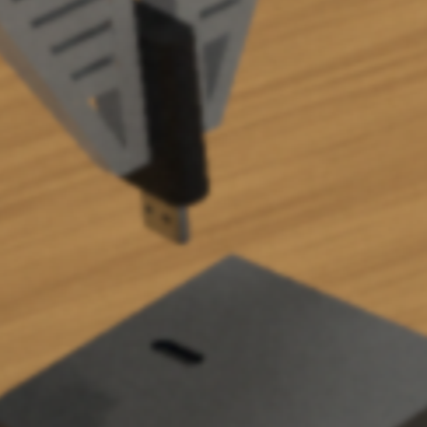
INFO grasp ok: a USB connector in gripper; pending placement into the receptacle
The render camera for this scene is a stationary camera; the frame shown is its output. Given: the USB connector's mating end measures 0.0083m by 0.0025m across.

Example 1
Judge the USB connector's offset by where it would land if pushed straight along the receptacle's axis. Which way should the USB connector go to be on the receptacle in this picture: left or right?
left
